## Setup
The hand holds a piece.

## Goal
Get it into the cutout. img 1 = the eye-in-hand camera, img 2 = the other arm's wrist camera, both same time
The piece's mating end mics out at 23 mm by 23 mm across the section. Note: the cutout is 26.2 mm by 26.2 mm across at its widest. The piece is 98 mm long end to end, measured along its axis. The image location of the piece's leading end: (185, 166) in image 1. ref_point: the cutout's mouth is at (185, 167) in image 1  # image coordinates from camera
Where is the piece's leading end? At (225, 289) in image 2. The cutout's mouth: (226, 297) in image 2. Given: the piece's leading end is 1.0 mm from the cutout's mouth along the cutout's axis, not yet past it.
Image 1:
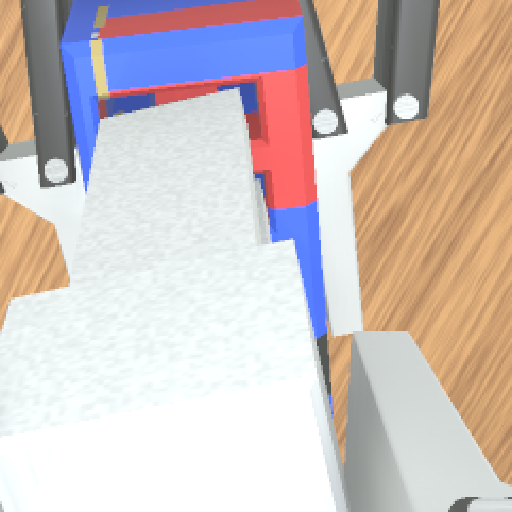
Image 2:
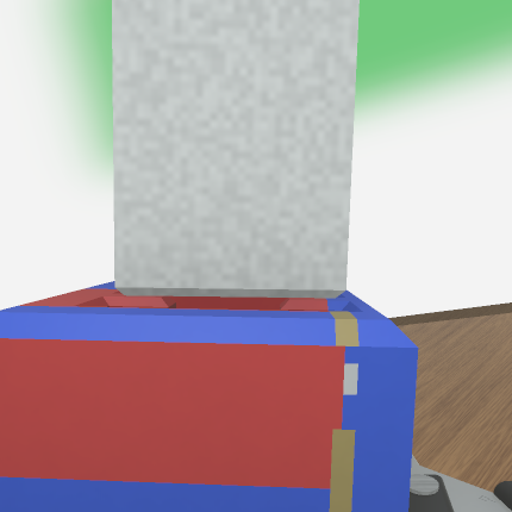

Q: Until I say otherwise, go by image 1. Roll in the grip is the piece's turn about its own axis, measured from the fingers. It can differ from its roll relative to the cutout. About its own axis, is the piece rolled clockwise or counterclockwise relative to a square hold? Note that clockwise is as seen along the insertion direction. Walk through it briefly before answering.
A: Across its tip, its midline runs from (123, 179) to (248, 152)
Square in the fingers, that would run from (121, 165) to (249, 166)
So it's rolled about 14° counterclockwise
Answer: Counterclockwise

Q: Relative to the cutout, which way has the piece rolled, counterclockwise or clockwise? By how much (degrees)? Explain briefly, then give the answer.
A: Across its tip, its midline runs from (123, 179) to (248, 152)
Matched to the cutout, that would run from (122, 172) to (249, 159)
So it's rolled about 7° counterclockwise
Answer: Counterclockwise, 7 deg

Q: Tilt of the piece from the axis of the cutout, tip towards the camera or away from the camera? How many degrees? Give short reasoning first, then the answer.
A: If it were straight, the piece would be seen about 22° from end-on
It's seen about 22° from end-on
Its tail end leans 22 - 22 = 0°
Answer: 0 deg

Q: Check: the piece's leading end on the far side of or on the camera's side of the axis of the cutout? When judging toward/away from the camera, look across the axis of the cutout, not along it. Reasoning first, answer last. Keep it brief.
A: Image 1: tip at (185, 166), cutout at (185, 167)
Image 2: tip at (225, 289), cutout at (226, 297)
Let g be the gap along the axis, d the offset away from image 1's camera, and s the offset to the right in image 1
s ≈ 0.0 mm
In image 1 it looks -0.2 mm out along the axis: 0.38 g + 0.93 d = -0.2
In image 2 it looks 0.9 mm out along the axis: 1.0 g + 0.08 d + 0.01 s = 0.9
Solving: g = 0.9 mm, d = -0.6 mm
Answer: Camera's side

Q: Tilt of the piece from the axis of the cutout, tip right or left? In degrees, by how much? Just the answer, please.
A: 0 deg
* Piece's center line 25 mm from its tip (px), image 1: (185, 229)
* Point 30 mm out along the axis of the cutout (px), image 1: (186, 245)
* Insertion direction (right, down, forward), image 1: [0.01, -0.46, 0.89]
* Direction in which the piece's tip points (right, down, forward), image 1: [0.01, -0.46, 0.89]
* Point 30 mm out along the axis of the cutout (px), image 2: (229, 22)
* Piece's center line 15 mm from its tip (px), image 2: (227, 154)
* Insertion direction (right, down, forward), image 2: [-0.01, 0.99, 0.17]
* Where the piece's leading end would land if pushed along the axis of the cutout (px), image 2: (225, 297)
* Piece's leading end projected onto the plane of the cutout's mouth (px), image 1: (185, 163)
